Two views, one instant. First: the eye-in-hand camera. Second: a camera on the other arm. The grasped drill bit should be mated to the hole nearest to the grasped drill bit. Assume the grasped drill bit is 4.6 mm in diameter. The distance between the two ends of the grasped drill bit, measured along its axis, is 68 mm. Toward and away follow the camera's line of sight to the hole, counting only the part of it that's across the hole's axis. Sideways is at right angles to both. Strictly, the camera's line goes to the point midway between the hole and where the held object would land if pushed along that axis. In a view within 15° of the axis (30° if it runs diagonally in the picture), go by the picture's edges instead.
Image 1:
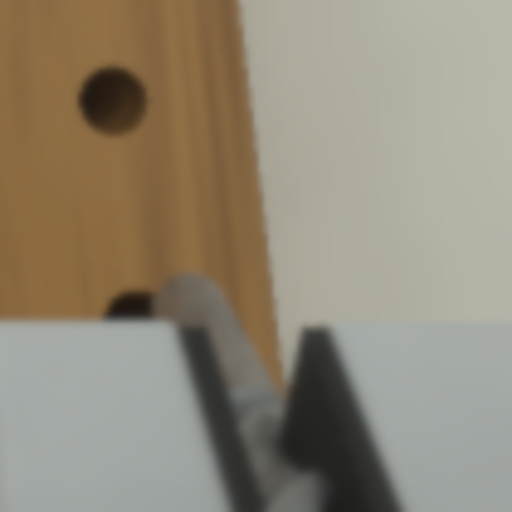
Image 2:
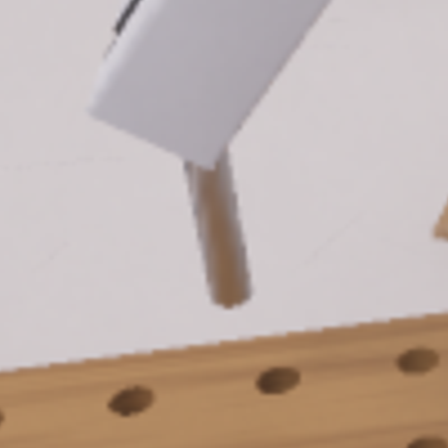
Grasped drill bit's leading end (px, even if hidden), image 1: [189, 307]
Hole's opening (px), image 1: [137, 325]
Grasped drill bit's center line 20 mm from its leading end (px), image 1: [225, 383]
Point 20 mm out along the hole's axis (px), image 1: [214, 376]
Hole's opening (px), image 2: [278, 380]
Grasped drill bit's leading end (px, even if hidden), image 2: [231, 295]
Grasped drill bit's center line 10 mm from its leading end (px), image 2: [220, 234]
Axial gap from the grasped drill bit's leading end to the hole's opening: 12.7 mm
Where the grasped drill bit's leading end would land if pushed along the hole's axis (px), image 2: [250, 380]
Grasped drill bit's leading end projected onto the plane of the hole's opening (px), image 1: [142, 281]

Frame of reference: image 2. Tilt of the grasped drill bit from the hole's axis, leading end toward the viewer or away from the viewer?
Away

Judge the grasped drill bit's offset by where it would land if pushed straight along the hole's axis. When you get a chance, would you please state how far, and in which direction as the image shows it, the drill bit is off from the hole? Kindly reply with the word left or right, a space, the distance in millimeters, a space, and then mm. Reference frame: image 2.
left 2.9 mm

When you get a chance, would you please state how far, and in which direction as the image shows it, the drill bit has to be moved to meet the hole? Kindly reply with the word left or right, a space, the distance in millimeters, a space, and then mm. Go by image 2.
right 2.9 mm

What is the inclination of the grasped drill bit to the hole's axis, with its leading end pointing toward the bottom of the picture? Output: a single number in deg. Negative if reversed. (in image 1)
-8
